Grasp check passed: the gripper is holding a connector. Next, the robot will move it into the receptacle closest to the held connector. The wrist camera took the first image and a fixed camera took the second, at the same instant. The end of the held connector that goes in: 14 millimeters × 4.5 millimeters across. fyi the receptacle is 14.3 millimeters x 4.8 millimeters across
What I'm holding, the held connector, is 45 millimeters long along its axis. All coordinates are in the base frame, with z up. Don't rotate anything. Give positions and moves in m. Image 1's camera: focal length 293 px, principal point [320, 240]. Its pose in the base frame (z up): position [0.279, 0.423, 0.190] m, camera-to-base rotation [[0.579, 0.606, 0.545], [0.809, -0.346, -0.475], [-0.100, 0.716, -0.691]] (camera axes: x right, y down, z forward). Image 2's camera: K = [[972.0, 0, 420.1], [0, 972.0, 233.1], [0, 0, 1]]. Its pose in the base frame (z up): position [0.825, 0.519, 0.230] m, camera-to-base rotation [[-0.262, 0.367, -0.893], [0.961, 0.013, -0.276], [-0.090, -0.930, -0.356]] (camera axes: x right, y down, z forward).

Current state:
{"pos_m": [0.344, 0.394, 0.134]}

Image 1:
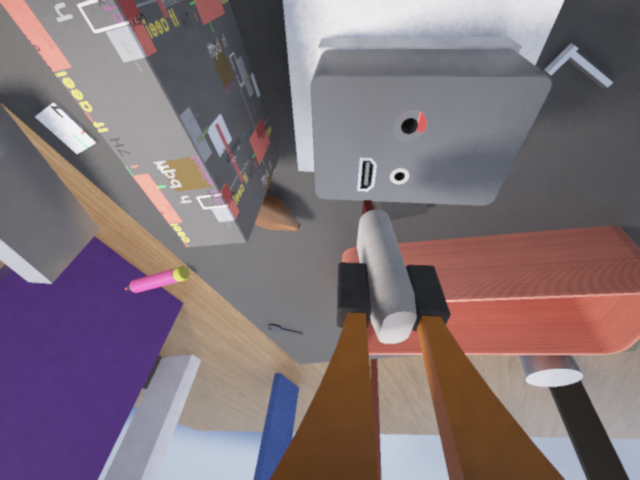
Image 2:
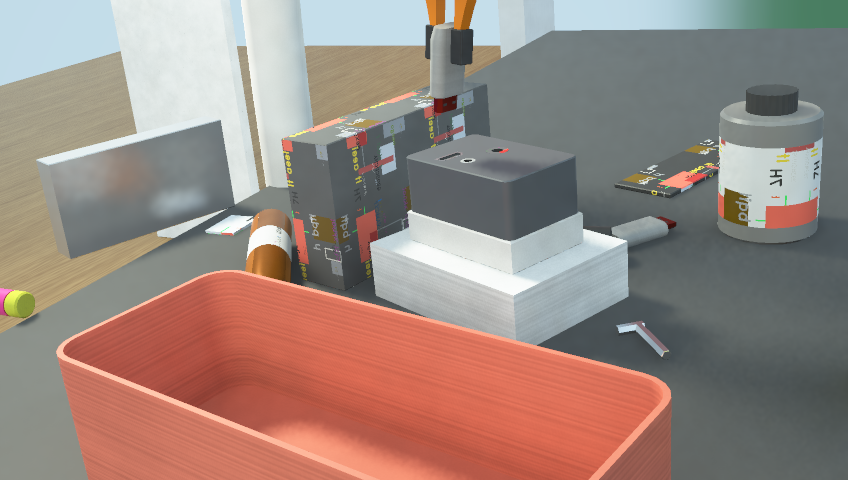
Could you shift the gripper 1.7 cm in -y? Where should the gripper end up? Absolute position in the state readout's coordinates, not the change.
[0.344, 0.377, 0.134]
